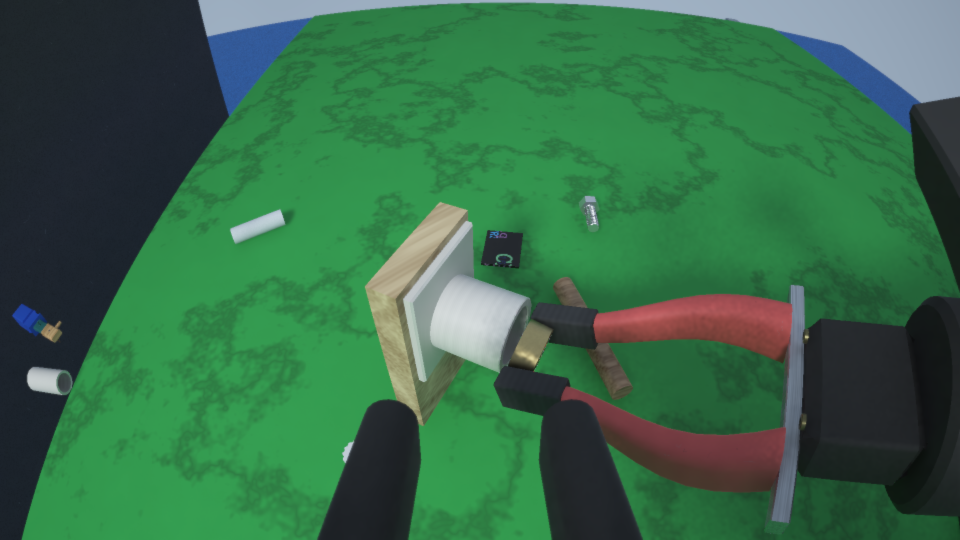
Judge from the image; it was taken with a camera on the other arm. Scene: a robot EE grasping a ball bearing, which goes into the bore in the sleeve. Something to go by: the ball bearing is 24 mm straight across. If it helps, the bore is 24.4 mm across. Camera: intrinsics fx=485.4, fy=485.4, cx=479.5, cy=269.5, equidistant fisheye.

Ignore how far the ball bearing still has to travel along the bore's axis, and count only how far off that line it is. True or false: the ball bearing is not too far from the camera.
True

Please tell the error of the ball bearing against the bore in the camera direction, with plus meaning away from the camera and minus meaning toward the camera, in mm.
-6.2 mm

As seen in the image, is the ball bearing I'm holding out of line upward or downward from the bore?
downward

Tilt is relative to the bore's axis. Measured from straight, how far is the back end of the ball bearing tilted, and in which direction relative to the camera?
7°, away from the camera

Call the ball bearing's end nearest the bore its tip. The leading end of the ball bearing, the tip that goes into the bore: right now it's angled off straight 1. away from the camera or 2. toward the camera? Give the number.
2

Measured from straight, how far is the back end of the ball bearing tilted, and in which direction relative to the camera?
7°, away from the camera

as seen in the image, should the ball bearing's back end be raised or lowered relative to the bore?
it should be raised.
